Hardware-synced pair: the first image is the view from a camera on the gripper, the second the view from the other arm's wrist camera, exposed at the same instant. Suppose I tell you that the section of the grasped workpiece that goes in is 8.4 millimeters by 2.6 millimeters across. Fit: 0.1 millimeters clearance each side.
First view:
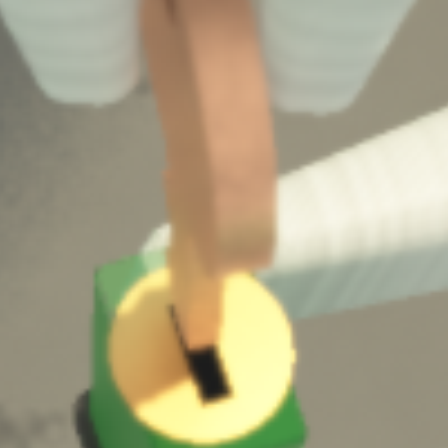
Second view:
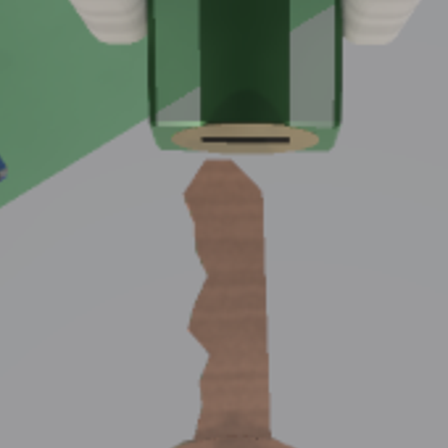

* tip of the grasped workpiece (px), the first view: (191, 307)
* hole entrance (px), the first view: (201, 351)
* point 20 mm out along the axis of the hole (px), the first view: (219, 229)
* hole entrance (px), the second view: (245, 139)
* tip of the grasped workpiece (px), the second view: (217, 161)
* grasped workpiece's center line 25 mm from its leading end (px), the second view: (228, 420)
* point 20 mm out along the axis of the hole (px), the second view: (246, 350)
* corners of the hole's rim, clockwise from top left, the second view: (200, 136), (290, 136), (289, 142), (201, 142)
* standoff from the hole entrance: 2 mm
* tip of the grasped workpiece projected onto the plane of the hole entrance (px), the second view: (217, 139)
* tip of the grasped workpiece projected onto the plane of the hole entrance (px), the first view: (190, 318)
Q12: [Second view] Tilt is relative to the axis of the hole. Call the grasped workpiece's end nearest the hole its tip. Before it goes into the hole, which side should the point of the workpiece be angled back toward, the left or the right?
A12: It should be angled back toward the right.
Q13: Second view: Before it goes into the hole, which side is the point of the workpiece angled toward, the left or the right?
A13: It's angled toward the left.
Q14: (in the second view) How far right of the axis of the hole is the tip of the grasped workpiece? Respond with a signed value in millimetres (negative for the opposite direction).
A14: -3
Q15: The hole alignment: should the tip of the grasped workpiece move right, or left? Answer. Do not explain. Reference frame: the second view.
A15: right
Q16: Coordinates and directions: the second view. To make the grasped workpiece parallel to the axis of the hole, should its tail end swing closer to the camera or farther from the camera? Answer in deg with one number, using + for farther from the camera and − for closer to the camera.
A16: -4
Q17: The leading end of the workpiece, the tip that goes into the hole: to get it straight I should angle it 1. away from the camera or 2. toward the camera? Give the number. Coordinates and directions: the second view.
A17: 1
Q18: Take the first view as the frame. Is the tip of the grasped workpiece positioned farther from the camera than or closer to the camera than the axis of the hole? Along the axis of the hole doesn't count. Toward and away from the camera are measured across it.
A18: farther
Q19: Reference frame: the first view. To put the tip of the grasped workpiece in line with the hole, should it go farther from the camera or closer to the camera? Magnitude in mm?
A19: closer, 2 mm
